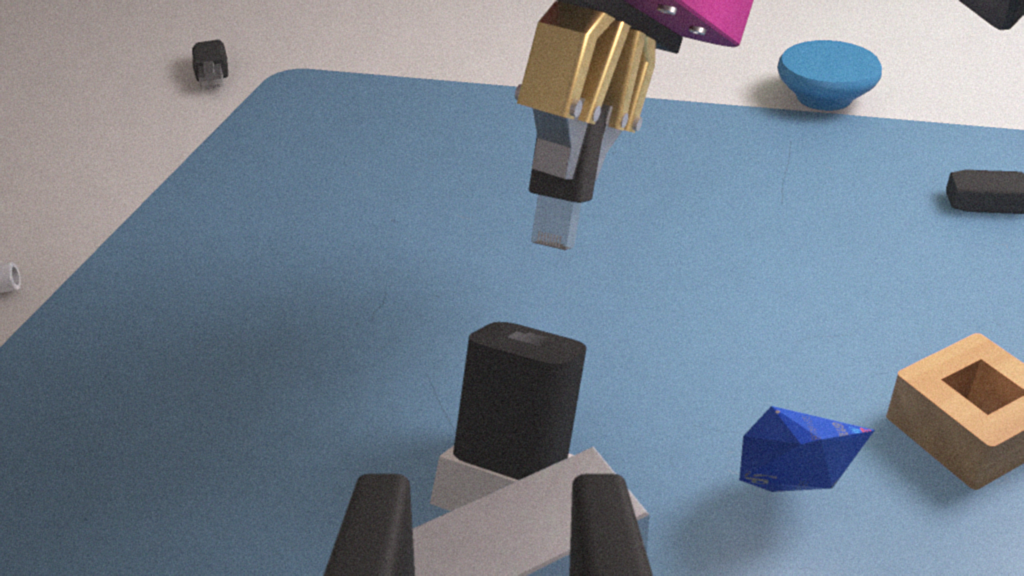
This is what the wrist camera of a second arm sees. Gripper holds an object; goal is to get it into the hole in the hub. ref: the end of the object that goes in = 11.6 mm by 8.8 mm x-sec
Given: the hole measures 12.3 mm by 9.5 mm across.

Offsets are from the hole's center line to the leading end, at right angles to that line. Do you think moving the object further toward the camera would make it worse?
No
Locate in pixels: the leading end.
(552, 245)
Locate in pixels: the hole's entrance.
(530, 339)
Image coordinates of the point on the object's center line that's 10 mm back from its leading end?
(557, 212)
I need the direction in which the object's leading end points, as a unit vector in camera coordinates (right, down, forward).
[-0.14, 0.96, 0.24]
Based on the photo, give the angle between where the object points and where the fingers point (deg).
7
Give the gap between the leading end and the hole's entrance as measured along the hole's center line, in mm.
28.7
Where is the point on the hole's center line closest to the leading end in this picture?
(544, 248)
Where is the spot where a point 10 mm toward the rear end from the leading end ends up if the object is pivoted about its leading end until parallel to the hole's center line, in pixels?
(557, 213)
